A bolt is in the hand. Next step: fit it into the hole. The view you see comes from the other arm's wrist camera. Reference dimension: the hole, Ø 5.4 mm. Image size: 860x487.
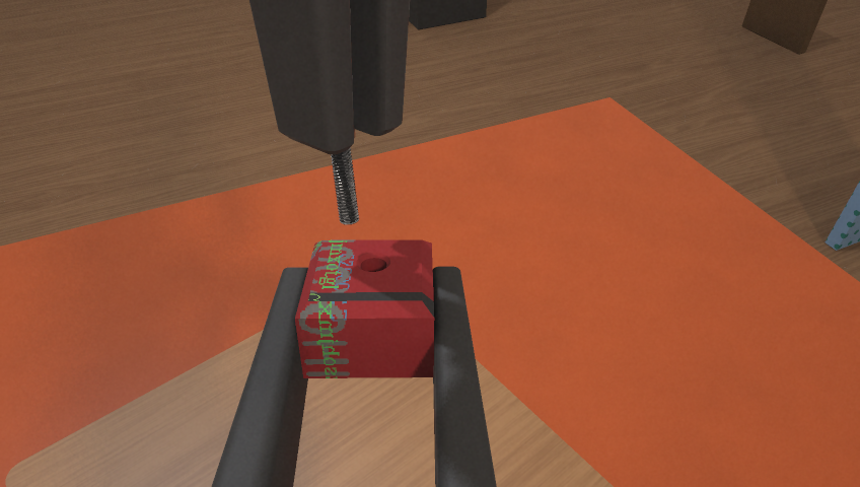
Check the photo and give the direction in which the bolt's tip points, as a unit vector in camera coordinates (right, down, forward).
[0.05, 0.87, 0.50]

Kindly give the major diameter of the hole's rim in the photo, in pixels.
26

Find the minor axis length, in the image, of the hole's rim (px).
15

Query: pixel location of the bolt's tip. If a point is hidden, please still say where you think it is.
(349, 220)

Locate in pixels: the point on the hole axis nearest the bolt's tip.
(371, 228)

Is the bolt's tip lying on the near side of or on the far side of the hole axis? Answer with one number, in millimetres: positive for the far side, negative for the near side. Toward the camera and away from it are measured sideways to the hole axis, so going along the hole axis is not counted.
3.5

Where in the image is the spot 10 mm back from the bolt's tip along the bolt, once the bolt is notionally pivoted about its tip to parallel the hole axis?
(346, 175)

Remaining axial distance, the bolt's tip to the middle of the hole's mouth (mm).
8.0 mm

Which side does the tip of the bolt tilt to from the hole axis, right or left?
Right

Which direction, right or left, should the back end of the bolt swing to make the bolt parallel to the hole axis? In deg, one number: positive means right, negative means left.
2.6

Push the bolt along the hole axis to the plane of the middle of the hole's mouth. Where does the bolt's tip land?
(352, 254)

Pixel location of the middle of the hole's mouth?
(373, 262)

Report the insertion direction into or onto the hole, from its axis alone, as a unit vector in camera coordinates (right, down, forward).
[0.00, 0.84, 0.54]
